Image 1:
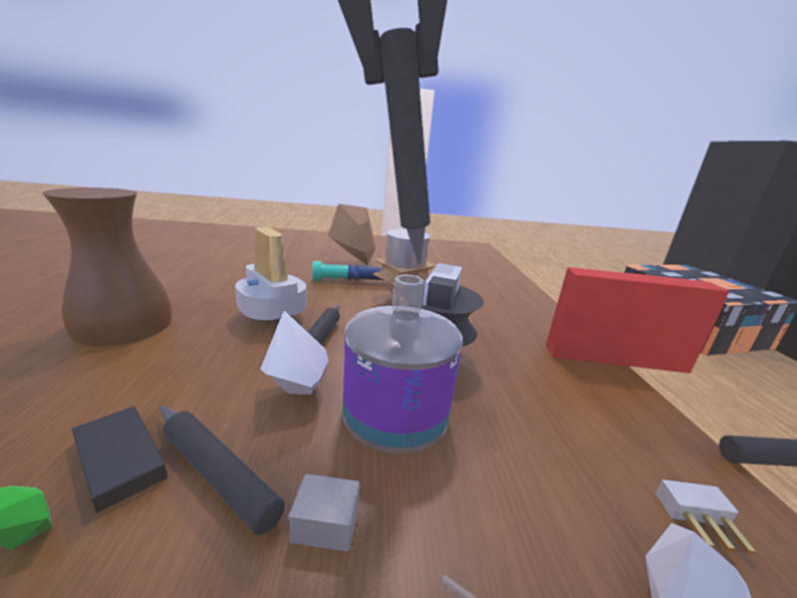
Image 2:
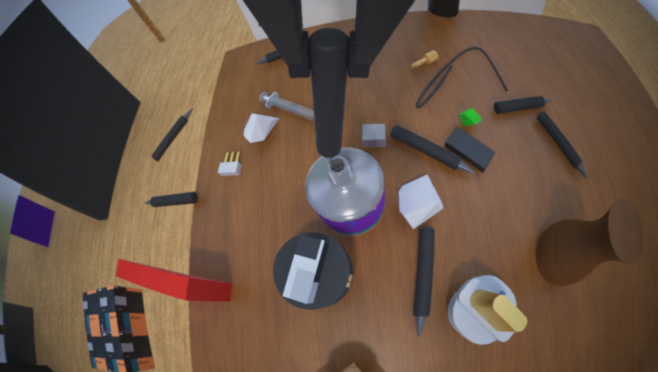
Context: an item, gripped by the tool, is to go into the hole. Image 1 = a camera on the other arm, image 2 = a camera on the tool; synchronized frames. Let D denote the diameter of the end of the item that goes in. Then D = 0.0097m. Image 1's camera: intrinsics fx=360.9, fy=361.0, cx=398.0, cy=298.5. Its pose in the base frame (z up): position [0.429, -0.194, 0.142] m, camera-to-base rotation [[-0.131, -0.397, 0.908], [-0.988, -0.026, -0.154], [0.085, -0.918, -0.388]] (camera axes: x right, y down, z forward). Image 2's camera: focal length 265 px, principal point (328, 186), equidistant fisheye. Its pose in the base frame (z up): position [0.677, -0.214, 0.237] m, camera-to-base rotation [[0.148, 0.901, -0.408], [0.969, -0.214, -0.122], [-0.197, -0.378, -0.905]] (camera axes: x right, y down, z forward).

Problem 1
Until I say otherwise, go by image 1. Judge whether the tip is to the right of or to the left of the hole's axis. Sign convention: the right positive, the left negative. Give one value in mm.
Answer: 3.9
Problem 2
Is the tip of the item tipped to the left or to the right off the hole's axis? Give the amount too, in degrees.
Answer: 11° right
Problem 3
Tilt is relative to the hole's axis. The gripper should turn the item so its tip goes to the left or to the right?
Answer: So the tip goes to the left.
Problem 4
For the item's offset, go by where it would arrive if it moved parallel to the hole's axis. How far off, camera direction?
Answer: 2.3 mm too far from the camera.
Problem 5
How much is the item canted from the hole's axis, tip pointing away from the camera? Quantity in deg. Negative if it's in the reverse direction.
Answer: 1
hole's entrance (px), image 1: (409, 279)
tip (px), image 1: (419, 262)
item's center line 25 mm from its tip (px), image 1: (414, 211)
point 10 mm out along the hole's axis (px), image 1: (411, 259)
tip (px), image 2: (328, 162)
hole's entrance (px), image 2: (337, 165)
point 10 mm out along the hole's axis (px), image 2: (334, 158)
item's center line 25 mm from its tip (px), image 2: (328, 141)
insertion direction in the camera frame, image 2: [0.20, 0.38, 0.90]
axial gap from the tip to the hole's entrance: 8.2 mm
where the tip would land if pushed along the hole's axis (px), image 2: (331, 168)
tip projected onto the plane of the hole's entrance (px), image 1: (417, 278)
